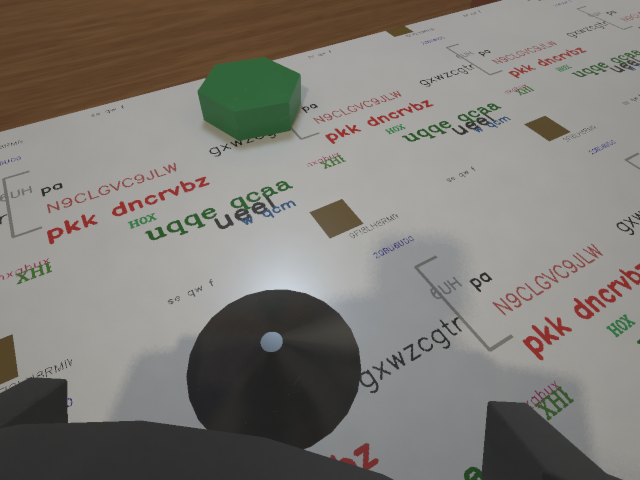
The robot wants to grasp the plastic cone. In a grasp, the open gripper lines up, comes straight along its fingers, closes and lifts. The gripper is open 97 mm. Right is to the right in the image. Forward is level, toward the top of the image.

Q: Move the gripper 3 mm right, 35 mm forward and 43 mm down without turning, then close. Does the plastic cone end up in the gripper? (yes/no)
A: no

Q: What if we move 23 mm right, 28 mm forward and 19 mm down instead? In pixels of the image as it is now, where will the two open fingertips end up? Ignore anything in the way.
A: [203, 345] and [515, 360]

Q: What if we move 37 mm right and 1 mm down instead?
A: [227, 421] and [638, 442]

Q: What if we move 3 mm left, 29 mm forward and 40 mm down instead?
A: [141, 367] and [417, 381]

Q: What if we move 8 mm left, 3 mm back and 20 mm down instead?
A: [63, 455] and [431, 475]

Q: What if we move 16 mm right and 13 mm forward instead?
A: [151, 363] and [534, 383]

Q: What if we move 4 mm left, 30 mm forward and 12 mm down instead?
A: [109, 328] and [431, 344]
